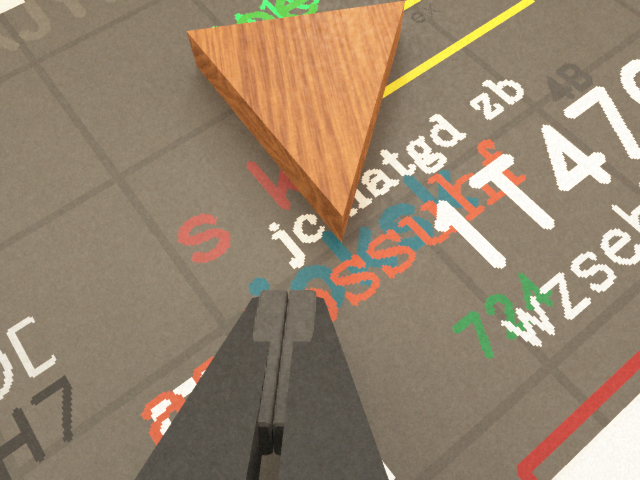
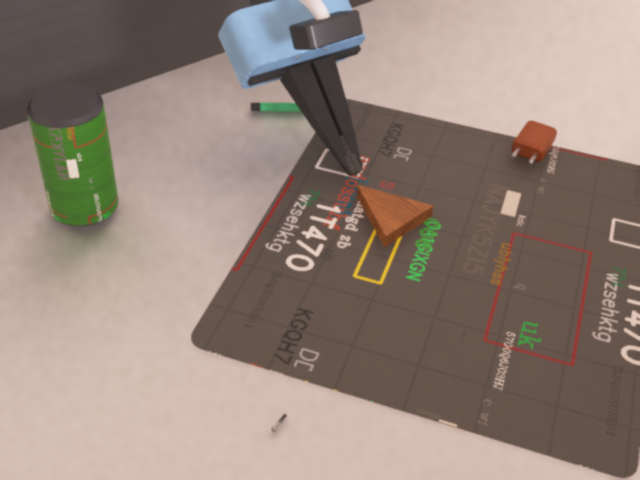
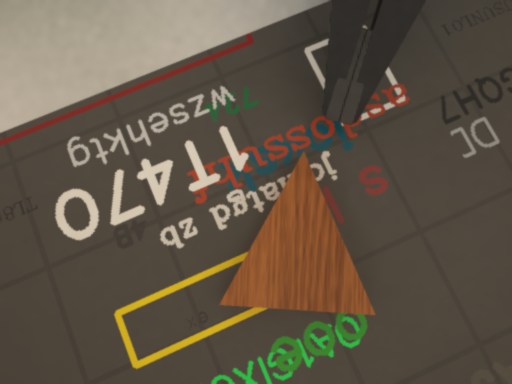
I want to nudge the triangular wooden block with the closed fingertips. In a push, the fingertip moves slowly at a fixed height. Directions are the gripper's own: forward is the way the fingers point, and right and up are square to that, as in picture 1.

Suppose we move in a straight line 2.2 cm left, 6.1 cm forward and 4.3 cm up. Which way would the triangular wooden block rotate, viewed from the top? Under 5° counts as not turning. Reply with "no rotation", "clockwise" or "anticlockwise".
clockwise

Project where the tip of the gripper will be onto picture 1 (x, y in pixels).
[224, 69]

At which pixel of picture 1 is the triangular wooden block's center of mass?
[311, 91]

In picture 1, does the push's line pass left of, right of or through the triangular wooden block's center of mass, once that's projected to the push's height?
Left of it
